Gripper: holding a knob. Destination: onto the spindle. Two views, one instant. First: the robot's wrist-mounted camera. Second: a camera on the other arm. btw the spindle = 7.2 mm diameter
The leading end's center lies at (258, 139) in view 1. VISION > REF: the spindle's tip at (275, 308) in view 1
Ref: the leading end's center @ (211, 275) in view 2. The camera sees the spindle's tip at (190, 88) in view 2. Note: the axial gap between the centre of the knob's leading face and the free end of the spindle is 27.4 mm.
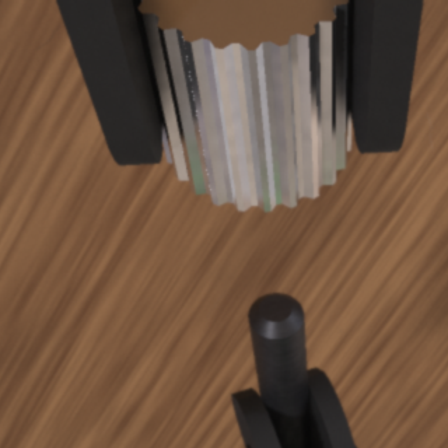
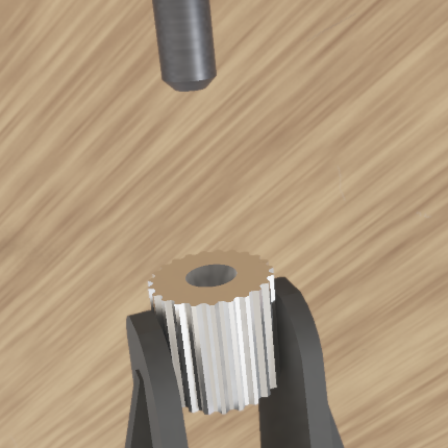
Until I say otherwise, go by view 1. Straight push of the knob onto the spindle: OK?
Yes. It's lined up and straight, so push it straight on.
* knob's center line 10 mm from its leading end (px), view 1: (249, 50)
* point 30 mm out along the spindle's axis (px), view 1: (256, 118)
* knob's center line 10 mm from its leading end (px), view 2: (217, 334)
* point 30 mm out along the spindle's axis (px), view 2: (213, 291)
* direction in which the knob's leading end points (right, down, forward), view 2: [-0.06, -0.94, -0.33]
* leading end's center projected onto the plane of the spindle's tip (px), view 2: (190, 88)
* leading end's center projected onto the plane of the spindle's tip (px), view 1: (275, 308)
